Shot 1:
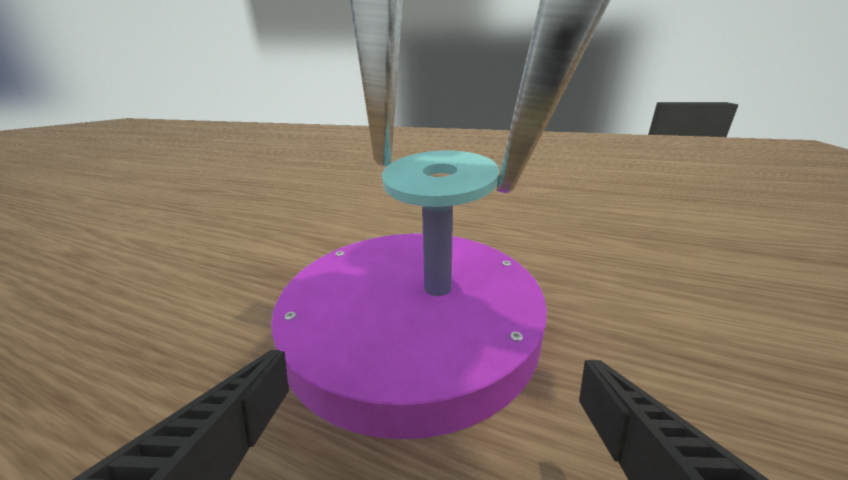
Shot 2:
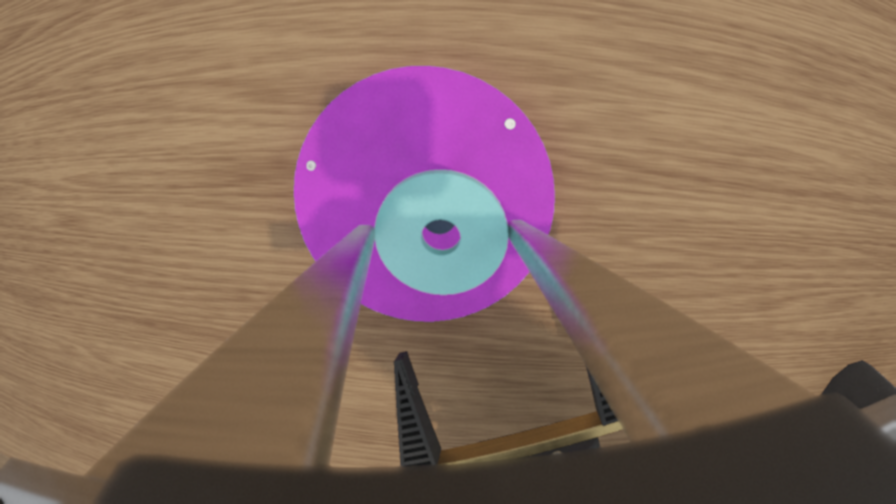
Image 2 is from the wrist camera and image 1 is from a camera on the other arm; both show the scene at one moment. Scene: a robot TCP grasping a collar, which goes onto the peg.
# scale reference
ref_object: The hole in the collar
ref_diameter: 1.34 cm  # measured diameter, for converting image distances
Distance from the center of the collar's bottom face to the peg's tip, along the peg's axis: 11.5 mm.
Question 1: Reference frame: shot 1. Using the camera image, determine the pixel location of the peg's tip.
x=437, y=205
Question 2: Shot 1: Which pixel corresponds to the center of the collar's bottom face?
x=440, y=180
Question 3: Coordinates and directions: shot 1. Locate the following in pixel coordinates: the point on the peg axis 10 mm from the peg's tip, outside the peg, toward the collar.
x=437, y=182
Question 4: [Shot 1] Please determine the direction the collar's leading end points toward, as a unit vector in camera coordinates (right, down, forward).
[0.06, 0.83, 0.56]
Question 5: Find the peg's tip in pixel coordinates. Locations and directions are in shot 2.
x=439, y=217
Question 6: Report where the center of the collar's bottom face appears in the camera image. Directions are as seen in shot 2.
x=441, y=232
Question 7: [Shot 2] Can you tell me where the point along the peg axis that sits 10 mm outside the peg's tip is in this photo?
x=436, y=225
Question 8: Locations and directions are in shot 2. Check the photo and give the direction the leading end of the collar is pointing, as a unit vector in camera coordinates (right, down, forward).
[0.05, -0.44, 0.89]
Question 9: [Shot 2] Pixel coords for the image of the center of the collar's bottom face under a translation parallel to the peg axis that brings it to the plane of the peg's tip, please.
x=444, y=222
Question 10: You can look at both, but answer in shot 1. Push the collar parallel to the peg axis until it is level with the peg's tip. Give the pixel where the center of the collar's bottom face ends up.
x=440, y=207
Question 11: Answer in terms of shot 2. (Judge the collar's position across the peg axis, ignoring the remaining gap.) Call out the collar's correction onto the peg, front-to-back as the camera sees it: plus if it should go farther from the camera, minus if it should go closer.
-1.5 mm
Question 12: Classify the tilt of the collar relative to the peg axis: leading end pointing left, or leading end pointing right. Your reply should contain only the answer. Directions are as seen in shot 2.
left
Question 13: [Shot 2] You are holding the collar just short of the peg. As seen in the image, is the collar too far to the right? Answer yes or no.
Yes
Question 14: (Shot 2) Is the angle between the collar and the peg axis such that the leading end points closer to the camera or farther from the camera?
closer
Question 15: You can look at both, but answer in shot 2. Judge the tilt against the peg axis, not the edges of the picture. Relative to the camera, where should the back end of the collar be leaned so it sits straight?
Toward the camera
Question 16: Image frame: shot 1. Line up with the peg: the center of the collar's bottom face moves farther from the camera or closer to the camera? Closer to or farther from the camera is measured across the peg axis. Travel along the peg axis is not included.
farther
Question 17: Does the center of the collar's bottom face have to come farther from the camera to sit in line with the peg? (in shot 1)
yes
